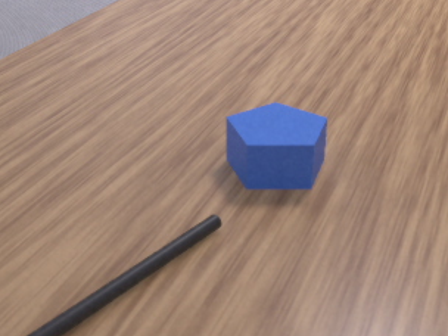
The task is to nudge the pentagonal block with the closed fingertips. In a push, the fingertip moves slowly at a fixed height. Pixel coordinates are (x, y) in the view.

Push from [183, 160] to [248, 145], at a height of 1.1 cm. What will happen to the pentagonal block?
It slides, and turns clockwise by about 15° (seen from above).
